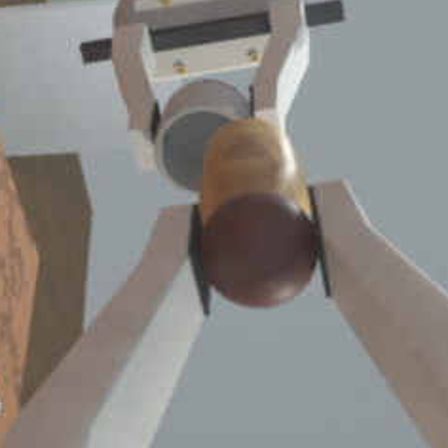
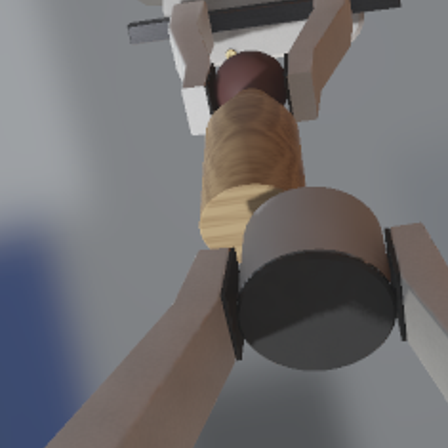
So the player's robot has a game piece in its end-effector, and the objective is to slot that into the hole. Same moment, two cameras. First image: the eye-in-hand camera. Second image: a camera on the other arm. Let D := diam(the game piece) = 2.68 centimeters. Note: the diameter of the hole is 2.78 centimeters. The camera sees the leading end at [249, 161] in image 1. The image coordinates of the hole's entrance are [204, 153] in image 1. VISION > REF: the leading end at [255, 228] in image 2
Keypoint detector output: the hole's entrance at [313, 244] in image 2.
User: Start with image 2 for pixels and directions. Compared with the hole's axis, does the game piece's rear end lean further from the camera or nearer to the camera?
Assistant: nearer
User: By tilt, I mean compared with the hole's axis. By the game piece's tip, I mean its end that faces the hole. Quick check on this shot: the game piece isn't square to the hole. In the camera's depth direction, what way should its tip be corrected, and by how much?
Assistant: Toward the camera, 8°
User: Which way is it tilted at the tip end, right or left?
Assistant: right
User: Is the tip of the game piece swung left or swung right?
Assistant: It's swung right.
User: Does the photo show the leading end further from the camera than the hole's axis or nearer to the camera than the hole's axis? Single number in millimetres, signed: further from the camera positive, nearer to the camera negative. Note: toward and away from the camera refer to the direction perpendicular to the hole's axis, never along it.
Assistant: +3
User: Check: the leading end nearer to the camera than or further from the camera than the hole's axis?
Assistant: further
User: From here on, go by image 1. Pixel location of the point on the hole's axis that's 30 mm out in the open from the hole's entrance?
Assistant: [199, 199]
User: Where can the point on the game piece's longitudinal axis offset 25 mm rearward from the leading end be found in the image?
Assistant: [252, 188]
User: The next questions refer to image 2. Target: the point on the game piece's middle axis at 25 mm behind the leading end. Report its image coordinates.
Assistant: [253, 164]
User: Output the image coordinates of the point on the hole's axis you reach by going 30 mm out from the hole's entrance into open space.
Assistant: [309, 177]
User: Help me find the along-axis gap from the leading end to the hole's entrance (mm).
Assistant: 10
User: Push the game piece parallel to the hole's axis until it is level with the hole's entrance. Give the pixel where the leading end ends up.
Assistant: [253, 253]
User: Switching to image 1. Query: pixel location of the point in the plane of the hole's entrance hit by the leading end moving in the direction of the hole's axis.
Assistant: [249, 147]
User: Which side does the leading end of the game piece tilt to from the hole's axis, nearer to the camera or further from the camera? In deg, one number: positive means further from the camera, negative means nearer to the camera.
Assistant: +9
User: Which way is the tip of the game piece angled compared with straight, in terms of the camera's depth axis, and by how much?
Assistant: Away from the camera, 9°
